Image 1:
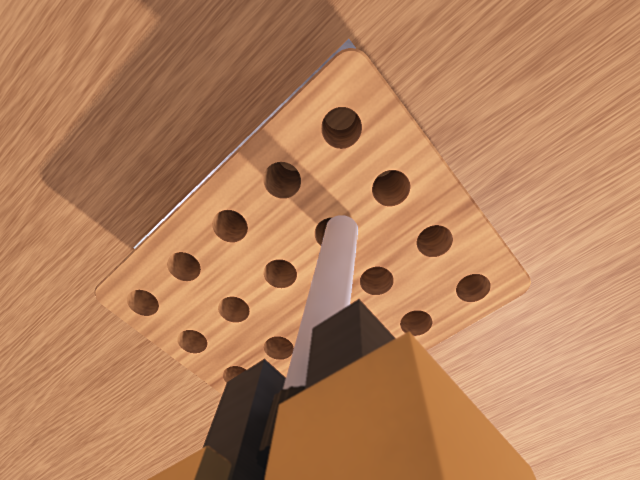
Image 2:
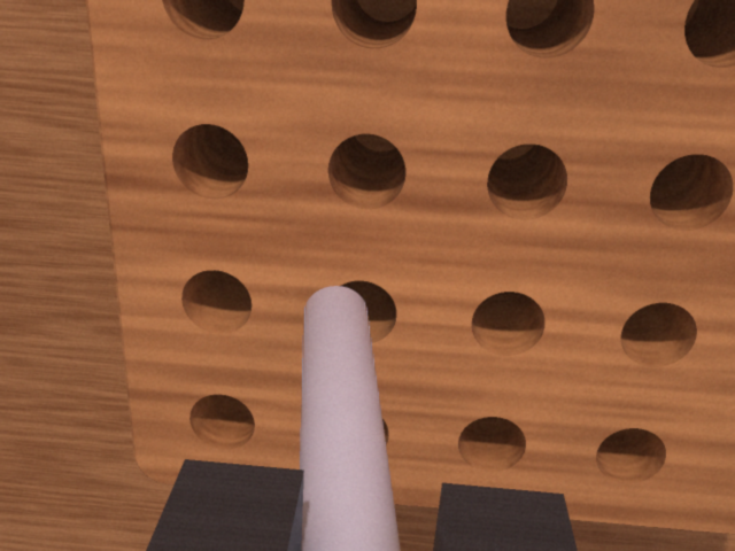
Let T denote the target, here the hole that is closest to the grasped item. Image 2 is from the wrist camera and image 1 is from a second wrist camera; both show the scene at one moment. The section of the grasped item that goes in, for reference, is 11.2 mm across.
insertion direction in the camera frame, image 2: [0.08, -0.41, 0.91]
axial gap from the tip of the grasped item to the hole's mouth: 0.9 mm
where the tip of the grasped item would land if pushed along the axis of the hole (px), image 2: (336, 309)
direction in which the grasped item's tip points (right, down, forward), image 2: [-0.06, -0.42, 0.90]
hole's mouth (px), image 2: (360, 313)
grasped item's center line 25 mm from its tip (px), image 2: (339, 391)
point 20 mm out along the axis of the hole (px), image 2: (349, 373)
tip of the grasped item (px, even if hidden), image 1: (342, 228)
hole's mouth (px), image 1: (332, 233)
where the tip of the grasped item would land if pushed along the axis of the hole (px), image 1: (342, 227)
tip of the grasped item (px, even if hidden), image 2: (335, 312)
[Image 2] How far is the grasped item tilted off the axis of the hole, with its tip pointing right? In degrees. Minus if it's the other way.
-8
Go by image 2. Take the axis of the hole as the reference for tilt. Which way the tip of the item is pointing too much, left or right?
It points too much to the left.
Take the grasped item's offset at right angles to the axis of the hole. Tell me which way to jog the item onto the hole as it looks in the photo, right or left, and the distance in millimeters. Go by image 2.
Right, 4.4 millimeters
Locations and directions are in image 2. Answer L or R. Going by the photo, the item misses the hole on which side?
L
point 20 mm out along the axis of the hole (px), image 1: (332, 261)
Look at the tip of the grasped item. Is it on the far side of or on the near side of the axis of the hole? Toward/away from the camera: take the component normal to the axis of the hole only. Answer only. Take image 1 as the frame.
near side
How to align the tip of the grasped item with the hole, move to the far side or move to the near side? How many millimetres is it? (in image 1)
far side, 2.6 mm
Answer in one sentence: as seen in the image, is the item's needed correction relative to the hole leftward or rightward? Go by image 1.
Its needed correction is leftward.
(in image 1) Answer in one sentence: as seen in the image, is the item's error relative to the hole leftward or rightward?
Its error is rightward.
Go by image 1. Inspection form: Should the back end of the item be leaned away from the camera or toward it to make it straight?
The back end should be leaned 5° toward the camera.
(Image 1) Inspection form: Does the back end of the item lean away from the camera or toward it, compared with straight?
The back end leans 5° away from the camera.
